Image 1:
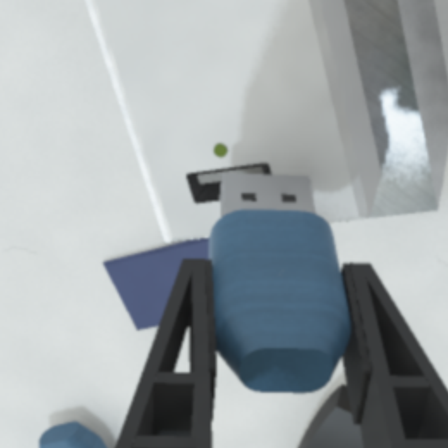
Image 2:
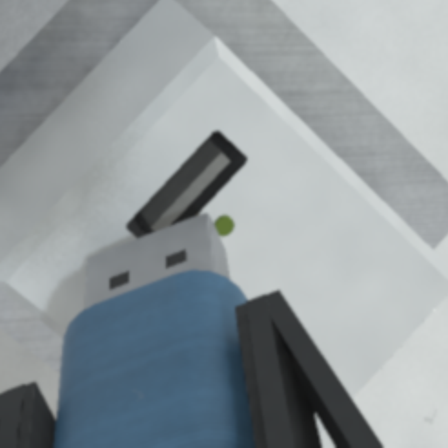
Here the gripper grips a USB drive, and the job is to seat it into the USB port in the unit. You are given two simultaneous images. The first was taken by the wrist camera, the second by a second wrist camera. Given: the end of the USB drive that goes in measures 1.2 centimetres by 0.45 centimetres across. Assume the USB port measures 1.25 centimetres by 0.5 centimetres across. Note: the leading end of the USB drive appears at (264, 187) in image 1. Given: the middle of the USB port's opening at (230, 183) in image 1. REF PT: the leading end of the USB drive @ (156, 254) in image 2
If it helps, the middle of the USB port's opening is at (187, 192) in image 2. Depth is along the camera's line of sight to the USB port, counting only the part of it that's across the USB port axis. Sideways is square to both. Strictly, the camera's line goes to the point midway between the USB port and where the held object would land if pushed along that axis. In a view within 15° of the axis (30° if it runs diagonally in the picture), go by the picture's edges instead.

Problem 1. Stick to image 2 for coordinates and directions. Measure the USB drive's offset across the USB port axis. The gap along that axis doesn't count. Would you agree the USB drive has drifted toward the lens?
No
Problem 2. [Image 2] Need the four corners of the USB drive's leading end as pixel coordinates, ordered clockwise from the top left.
(85, 257), (207, 210), (226, 251), (105, 297)
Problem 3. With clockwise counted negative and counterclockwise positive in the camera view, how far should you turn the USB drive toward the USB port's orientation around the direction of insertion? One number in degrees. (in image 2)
+20°
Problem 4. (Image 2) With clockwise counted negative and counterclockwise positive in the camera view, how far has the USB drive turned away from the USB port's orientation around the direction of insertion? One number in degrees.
-20°
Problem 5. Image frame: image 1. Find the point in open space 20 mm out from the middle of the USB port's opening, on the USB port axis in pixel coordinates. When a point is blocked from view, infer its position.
(192, 256)
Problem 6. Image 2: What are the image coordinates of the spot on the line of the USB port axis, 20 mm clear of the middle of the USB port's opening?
(276, 309)
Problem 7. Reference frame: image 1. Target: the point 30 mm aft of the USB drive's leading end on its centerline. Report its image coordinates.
(282, 335)
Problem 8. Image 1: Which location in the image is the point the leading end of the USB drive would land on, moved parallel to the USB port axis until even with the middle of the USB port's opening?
(268, 177)
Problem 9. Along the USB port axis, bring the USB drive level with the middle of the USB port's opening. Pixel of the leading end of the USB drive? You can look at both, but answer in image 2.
(146, 238)
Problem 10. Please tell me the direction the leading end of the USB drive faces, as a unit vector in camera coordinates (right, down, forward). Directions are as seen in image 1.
[-0.05, -0.62, 0.79]
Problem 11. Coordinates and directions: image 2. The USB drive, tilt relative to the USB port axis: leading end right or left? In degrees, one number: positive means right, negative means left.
16
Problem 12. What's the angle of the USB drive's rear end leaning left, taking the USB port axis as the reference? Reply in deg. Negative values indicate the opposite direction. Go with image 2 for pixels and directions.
16
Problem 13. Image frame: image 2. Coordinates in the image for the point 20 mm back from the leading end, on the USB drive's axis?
(163, 404)
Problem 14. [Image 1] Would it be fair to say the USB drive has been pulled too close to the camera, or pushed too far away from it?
pulled
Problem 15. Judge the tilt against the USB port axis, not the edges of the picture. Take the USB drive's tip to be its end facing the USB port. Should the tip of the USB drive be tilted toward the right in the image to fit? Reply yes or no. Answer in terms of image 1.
yes
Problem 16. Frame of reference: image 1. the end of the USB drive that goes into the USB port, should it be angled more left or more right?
right
